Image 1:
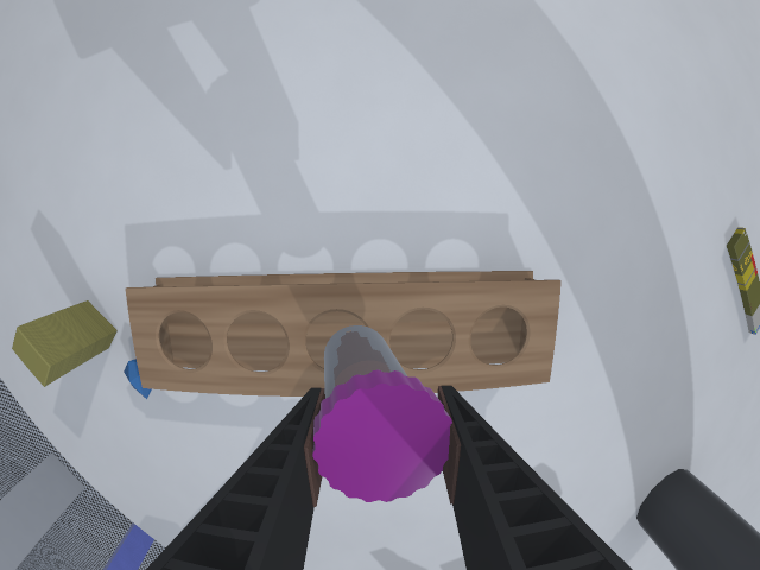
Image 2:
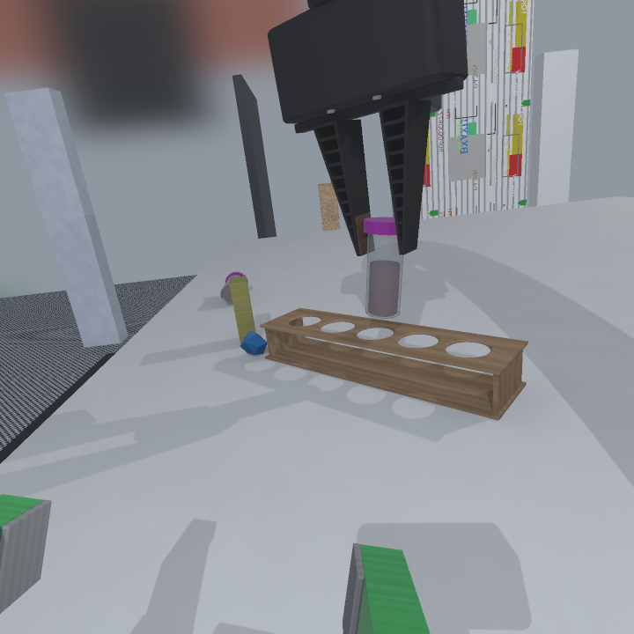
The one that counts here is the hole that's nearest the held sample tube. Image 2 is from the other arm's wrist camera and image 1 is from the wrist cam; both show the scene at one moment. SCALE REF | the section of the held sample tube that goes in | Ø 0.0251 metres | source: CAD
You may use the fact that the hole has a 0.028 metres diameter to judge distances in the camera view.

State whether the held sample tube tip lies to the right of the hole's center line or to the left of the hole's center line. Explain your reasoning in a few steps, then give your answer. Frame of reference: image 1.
Tip at [356, 356], hole at [337, 343]
Gap along the axis ≈ 15.8 mm
Pushed straight in, it lands at [356, 343]
Its miss has a component of 18.6 px to the right
Scale that way ≈ 2.34 px/mm
Offset = 18.6 / 2.34 = 7.9 mm
Answer: Right
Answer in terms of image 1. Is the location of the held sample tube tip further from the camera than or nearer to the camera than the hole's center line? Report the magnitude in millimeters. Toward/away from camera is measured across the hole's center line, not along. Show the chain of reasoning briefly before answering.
Image 1: tip at [356, 356], hole at [337, 343]
Image 2: tip at [382, 313], hole at [375, 332]
Let g be the gap along the axis, d the offset away from image 1's camera, and s the offset to the right in image 1
s ≈ 7.9 mm
In image 1 it looks 3.7 mm out along the axis: 0.33 g + 0.94 d - 0.07 s = 3.7
In image 2 it looks 13.2 mm out along the axis: 0.94 g - 0.26 d - 0.23 s = 13.2
Solving: g = 15.7 mm, d = -1.0 mm
Answer: Nearer, 1.0 mm
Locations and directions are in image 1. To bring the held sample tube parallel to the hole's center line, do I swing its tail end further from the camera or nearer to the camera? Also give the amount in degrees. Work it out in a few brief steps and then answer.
Tip at [356, 356]
50 mm back along its center line: [374, 414]
If it were straight, that would be at [356, 424]
The difference has a component of 10.7 px nearer to the camera
At about 3.25 px/mm, that's 10.7 / 3.25 = 3.3 mm
Its tail end leans asin(3.3 / 50) = 4° that way, so its tip points further from the camera
Answer: Further, 4 deg
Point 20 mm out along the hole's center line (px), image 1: [335, 361]
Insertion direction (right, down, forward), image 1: [-0.06, -0.18, 0.98]
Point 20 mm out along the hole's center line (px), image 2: [373, 306]
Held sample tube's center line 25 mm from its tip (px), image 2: [384, 280]
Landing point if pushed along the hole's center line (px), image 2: [384, 333]
